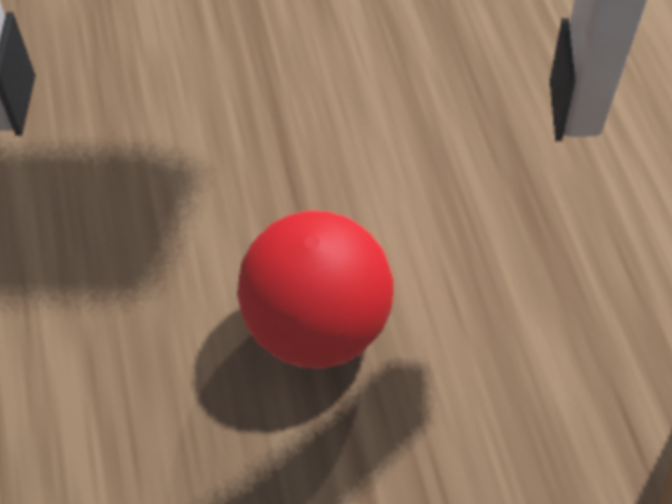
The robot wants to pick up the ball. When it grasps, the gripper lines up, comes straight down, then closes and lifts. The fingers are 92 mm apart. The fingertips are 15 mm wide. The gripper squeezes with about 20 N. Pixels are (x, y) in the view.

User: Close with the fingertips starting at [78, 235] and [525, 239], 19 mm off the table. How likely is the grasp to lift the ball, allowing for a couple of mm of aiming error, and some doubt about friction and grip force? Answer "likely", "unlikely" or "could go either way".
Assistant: could go either way
